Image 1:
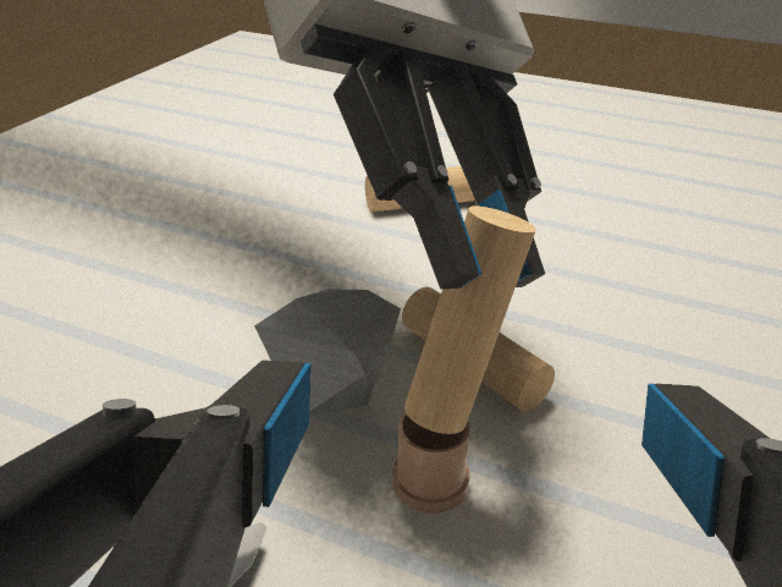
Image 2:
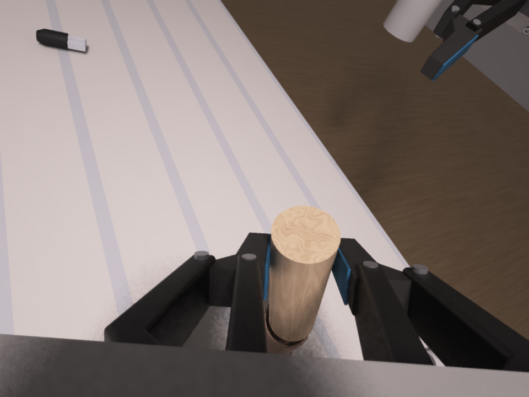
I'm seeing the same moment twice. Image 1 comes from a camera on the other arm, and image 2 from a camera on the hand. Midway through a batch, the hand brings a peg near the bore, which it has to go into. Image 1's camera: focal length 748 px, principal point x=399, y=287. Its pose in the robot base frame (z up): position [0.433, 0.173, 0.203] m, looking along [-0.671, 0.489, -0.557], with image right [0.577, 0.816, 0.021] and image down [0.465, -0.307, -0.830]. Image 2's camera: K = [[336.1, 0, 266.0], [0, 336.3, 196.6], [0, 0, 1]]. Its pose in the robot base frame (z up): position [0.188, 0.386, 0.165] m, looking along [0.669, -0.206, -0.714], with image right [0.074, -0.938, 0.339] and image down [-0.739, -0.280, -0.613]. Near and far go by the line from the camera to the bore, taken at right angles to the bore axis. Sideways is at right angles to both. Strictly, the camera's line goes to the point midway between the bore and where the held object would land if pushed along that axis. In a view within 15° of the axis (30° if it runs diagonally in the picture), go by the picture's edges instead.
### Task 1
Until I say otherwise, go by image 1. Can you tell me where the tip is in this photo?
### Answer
x=435, y=415

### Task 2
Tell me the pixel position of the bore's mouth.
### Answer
x=434, y=426

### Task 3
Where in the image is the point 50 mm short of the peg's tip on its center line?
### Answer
x=473, y=303

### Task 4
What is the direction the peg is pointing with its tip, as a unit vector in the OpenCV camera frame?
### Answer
[-0.27, 0.90, 0.34]

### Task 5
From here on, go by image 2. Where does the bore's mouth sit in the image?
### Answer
x=287, y=321

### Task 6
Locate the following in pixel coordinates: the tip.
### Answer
x=291, y=317

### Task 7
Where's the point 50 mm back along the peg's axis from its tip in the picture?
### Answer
x=298, y=276

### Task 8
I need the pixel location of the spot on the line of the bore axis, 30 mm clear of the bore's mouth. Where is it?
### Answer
x=309, y=301

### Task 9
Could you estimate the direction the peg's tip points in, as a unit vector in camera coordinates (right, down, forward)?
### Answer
[-0.01, 0.65, 0.76]

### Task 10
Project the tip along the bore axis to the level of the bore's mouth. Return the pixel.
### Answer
x=287, y=321

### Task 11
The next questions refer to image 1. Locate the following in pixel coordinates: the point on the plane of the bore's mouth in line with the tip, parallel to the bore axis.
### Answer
x=434, y=426

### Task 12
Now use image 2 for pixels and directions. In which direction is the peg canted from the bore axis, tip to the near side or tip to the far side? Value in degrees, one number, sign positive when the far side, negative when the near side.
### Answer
14.9

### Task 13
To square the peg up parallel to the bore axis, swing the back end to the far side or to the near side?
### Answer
Far side

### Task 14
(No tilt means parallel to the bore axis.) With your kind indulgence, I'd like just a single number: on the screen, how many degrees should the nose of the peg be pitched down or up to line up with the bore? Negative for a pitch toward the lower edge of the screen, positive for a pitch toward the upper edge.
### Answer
+12.8°

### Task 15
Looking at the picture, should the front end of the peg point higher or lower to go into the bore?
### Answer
higher

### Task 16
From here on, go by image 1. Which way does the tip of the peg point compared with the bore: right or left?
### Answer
Left

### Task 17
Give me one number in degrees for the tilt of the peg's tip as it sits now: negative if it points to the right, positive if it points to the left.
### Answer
+13.5°
